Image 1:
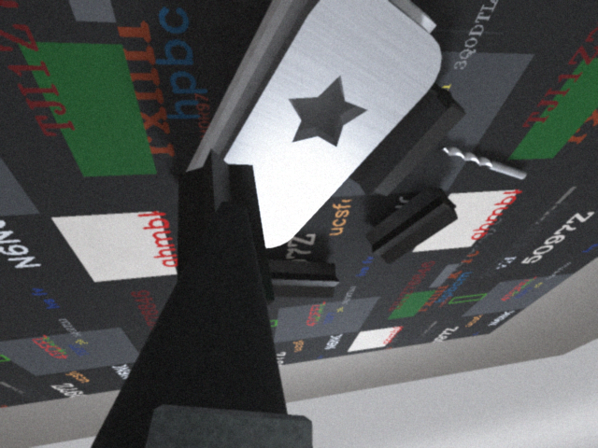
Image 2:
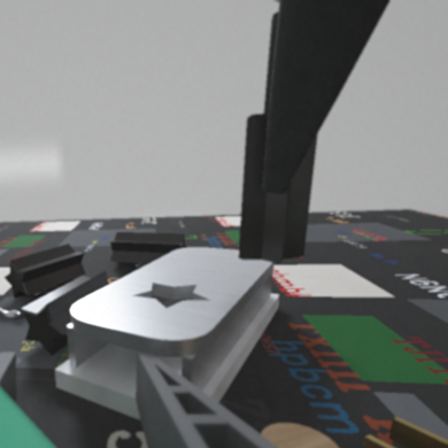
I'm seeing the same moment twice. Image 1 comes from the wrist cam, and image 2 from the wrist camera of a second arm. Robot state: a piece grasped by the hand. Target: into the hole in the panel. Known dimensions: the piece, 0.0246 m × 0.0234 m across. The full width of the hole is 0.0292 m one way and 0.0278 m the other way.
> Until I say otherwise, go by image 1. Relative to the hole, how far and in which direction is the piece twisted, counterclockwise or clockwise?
It's twisted 15° counterclockwise.

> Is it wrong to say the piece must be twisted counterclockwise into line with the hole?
Yes

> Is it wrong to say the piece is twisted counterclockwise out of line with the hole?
No

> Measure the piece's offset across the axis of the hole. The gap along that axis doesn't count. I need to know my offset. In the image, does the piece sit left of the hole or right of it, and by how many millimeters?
Left of it, 40 mm

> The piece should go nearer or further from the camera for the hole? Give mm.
Nearer, 8 mm.

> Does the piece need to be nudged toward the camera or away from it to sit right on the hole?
Toward it
